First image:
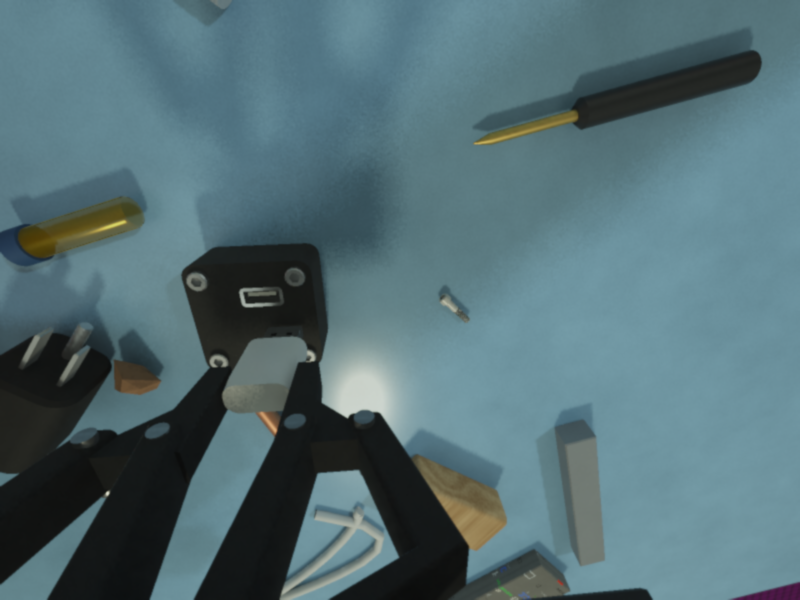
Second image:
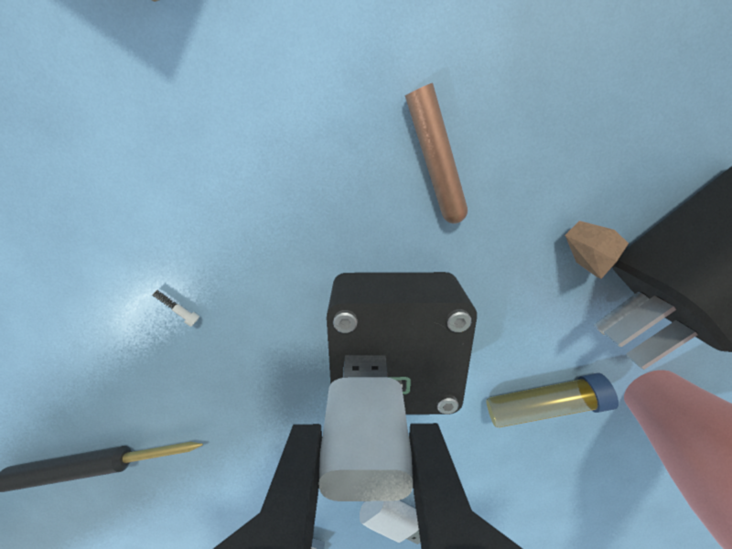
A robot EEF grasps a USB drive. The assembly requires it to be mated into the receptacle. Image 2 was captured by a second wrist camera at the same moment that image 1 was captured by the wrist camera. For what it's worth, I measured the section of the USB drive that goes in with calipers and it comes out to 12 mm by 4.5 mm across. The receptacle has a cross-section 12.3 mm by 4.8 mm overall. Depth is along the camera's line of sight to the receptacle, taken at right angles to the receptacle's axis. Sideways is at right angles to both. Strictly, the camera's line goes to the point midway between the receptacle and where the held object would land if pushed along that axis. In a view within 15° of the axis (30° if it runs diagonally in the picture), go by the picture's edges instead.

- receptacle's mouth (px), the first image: [261, 297]
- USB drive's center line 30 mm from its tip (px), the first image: [263, 383]
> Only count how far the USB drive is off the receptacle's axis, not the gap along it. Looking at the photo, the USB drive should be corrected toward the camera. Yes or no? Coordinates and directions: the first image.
Yes
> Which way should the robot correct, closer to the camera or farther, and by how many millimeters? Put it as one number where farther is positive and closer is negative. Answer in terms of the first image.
-6.7 mm
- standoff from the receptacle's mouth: 3.2 mm
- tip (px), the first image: [285, 331]
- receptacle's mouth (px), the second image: [387, 385]
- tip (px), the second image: [365, 361]
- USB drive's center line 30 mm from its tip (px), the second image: [365, 455]
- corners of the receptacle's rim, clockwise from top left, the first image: [242, 291], [278, 289], [280, 302], [245, 304]
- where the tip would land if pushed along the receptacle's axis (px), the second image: [365, 354]
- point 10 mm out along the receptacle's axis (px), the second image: [389, 410]
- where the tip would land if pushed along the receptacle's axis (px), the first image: [287, 327]
